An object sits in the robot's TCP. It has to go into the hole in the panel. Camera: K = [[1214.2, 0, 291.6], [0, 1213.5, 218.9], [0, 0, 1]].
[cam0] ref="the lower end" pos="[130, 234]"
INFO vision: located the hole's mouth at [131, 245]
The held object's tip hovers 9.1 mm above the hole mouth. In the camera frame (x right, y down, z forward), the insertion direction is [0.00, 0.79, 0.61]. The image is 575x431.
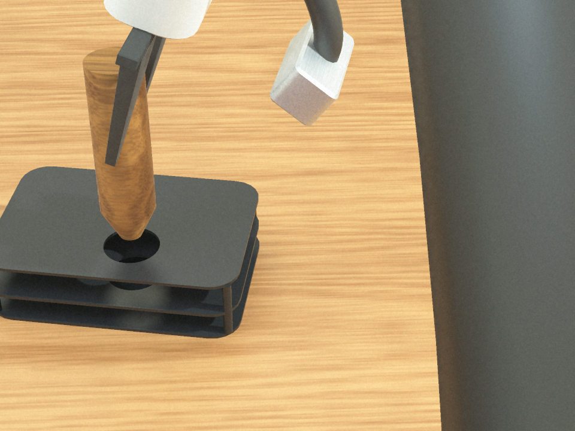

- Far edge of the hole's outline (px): [129, 227]
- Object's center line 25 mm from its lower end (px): [127, 195]
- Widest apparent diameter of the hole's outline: 57 px
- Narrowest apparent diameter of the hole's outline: 35 px
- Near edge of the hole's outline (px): [133, 262]
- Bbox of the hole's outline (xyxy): [103, 227, 159, 263]
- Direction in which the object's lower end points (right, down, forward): [0.01, 0.83, 0.56]
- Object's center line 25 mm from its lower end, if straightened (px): [127, 197]

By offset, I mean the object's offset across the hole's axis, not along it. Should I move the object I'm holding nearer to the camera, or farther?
I should move it farther.

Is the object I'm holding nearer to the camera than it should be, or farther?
It's nearer than it should be.

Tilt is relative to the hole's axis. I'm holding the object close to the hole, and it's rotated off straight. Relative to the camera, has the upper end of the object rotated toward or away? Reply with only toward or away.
away
